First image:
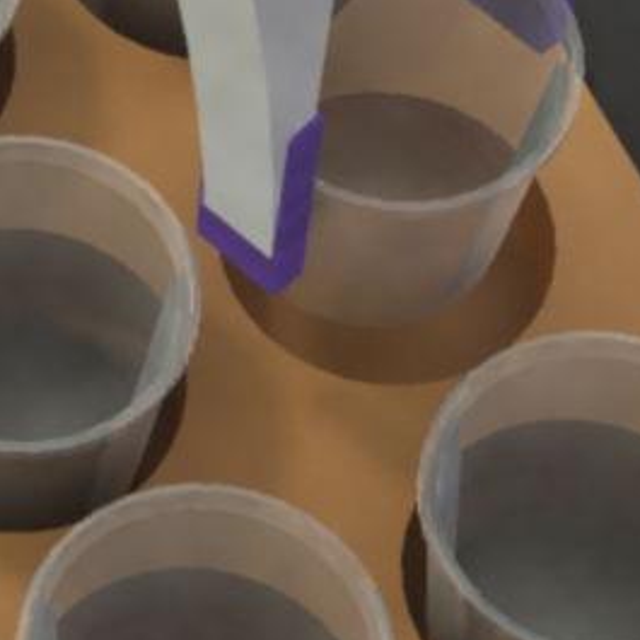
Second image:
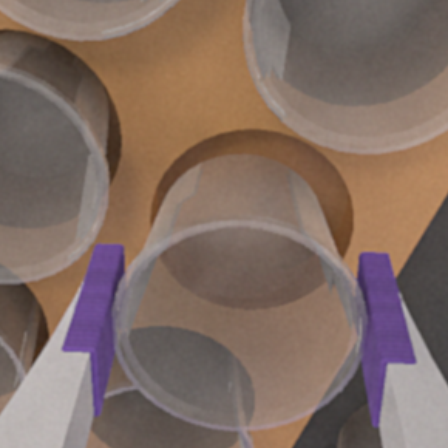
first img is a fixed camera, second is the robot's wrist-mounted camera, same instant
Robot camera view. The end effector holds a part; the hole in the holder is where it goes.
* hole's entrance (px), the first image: (386, 235)
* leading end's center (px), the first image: (367, 209)
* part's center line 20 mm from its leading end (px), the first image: (383, 130)
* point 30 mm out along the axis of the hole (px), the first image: (411, 118)
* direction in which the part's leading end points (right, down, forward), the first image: [-0.01, 0.52, 0.85]
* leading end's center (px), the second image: (240, 230)
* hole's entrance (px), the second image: (251, 224)
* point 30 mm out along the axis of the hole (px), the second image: (250, 297)
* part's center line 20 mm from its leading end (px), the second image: (239, 279)
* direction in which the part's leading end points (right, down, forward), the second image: [0.05, -0.54, 0.84]
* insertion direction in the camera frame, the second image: [0.05, -0.54, 0.84]
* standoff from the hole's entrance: 6.9 mm
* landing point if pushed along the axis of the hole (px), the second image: (241, 215)
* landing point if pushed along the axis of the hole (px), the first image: (362, 235)
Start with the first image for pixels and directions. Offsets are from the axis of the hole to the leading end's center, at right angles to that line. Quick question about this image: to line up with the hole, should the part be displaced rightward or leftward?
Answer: It should be displaced rightward.
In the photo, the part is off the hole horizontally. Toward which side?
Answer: The left side
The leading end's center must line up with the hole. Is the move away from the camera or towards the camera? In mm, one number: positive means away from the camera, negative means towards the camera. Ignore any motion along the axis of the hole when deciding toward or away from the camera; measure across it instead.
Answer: +0.8
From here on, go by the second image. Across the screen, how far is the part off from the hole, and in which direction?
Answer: 2.3 mm to the left
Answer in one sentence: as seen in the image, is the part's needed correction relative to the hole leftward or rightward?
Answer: Its needed correction is rightward.
